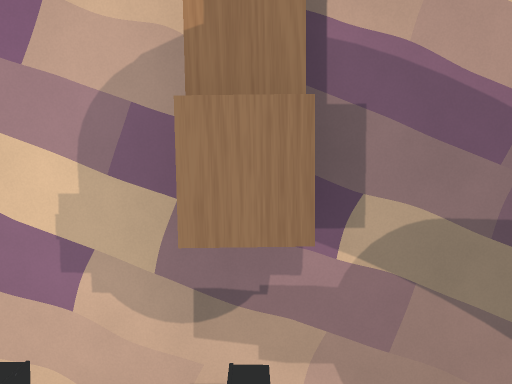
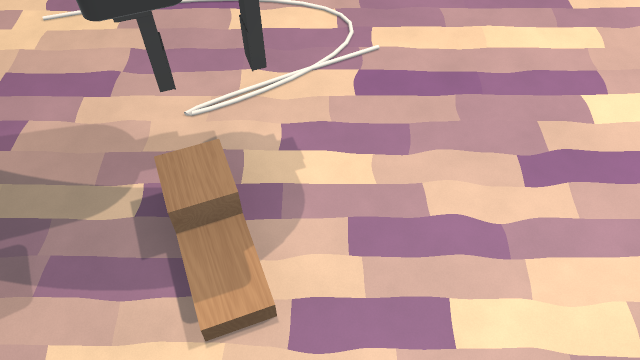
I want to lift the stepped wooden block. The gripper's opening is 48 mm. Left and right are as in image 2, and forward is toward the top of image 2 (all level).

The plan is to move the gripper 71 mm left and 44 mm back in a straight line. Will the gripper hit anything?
No
